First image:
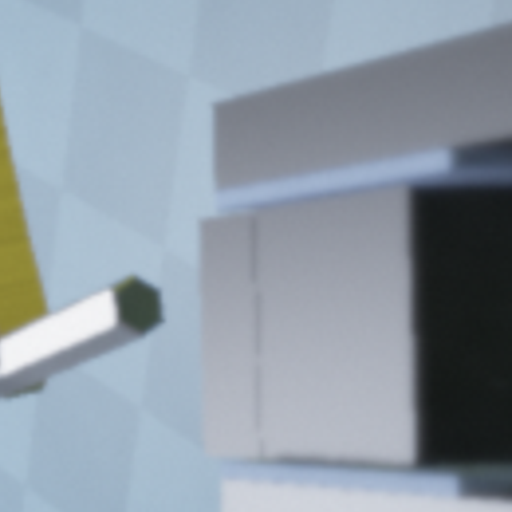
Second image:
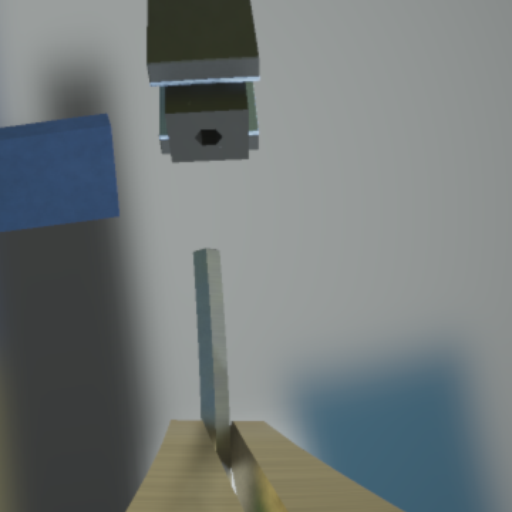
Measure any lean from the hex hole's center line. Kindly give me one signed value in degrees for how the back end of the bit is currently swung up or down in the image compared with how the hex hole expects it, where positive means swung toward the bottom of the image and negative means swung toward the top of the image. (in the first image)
+10°
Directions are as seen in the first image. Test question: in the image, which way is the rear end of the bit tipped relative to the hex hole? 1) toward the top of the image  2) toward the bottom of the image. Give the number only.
2
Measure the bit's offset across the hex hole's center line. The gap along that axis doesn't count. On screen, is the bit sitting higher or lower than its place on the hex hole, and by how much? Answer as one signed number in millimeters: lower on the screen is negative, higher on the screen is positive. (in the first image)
+2.8 mm
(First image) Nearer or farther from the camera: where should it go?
nearer
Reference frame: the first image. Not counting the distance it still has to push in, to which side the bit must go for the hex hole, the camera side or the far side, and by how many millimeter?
To the camera side, 1.1 mm.
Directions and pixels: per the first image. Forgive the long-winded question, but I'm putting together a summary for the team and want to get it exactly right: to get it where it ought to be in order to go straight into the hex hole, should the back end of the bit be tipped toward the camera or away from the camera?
Away
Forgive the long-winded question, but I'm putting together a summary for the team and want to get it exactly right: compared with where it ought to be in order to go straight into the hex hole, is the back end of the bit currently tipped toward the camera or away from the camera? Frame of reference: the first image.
Toward
